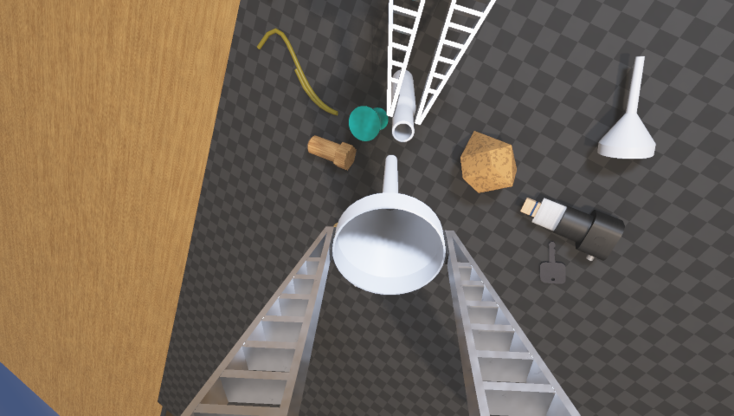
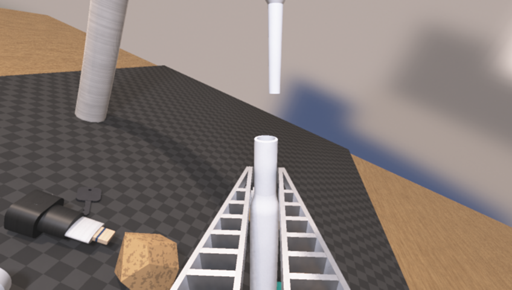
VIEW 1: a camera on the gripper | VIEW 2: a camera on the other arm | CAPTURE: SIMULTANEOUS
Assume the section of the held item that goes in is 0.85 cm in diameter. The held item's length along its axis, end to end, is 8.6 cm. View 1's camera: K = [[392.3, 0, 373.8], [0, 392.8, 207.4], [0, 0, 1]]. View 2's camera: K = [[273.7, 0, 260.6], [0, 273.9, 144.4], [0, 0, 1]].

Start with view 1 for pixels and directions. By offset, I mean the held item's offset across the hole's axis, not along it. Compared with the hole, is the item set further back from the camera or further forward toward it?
Further back

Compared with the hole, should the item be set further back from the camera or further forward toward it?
Further forward

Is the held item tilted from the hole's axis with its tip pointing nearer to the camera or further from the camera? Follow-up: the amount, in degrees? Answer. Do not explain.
nearer, 1 degree

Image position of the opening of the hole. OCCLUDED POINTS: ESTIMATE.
[403, 131]

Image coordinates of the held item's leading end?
[391, 160]

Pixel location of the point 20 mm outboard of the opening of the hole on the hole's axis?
[403, 144]

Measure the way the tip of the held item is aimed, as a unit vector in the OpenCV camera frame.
[0.05, -0.54, 0.84]

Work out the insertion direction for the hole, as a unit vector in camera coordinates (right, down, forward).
[0.06, -0.52, 0.85]

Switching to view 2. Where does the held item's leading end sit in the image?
[274, 93]

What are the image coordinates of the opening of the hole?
[266, 138]

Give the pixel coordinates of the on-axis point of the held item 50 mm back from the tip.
[275, 1]

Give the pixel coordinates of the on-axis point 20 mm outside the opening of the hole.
[266, 105]

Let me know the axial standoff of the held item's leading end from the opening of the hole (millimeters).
25.9 mm

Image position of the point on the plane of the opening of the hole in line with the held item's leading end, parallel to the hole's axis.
[273, 134]

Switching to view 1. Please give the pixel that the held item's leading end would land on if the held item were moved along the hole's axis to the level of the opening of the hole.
[392, 143]

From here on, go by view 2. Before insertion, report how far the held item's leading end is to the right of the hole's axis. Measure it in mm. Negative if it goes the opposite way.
4.4
